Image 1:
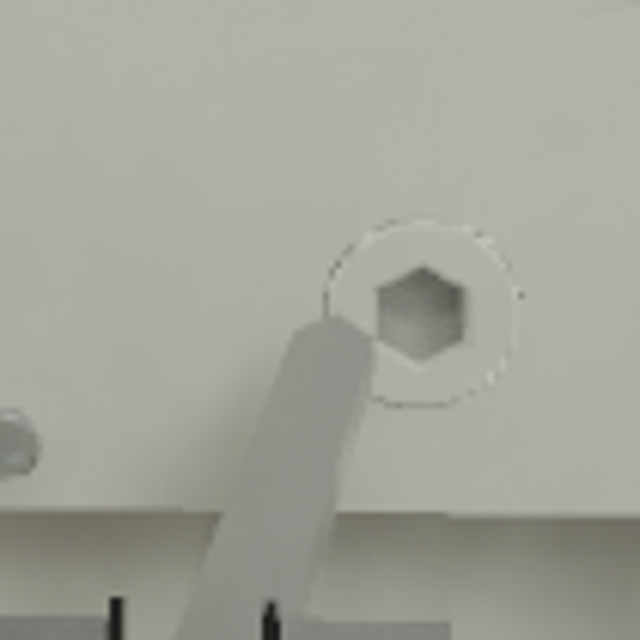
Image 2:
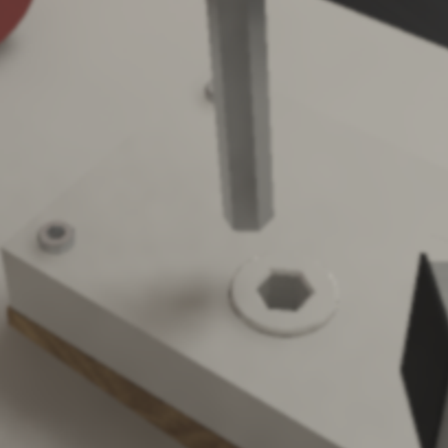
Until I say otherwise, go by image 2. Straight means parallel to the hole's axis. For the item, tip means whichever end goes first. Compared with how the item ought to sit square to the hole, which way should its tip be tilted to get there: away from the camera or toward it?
Away from the camera
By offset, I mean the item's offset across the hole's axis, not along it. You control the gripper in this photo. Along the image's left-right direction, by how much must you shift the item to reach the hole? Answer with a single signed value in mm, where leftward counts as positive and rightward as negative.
-5.2 mm
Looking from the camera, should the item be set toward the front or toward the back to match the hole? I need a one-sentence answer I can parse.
It should be set toward the front.
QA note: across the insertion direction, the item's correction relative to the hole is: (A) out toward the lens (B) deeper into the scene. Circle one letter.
A
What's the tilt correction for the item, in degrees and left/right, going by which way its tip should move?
5° left
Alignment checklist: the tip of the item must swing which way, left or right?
left
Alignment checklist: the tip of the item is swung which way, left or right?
right
